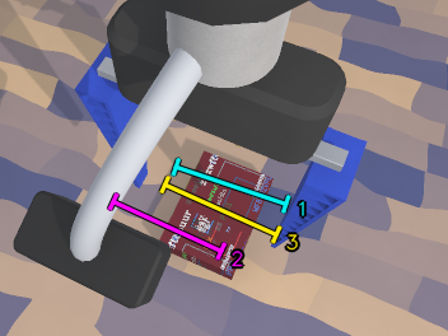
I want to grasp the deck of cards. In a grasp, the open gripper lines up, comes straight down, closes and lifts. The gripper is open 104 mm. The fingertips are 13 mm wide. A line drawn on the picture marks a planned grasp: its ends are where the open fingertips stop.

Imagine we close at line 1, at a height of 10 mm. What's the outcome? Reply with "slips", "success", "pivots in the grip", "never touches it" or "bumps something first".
success
